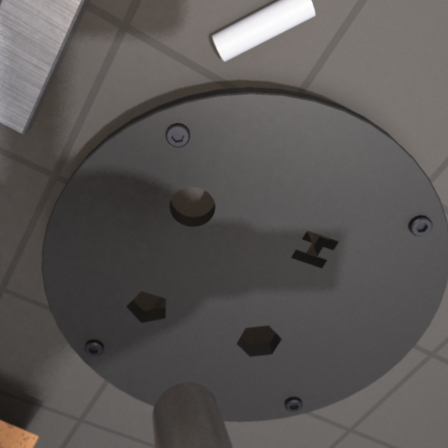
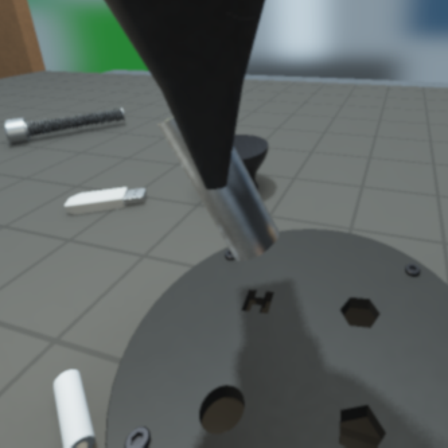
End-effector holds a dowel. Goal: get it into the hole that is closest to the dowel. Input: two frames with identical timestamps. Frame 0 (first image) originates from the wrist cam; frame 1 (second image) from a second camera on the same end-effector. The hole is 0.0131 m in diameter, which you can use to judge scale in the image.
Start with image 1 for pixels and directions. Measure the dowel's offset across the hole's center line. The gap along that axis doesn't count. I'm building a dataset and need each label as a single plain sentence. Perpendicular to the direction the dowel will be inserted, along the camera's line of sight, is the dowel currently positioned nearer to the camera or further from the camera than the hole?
It is positioned further from the camera.

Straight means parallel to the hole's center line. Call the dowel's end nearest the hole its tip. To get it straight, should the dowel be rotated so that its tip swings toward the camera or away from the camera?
Toward the camera

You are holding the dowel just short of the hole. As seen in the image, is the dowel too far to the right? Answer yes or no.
Yes

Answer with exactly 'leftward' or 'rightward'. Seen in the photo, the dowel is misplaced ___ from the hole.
rightward

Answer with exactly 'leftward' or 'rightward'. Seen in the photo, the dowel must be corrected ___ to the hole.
leftward

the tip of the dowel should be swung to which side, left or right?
right
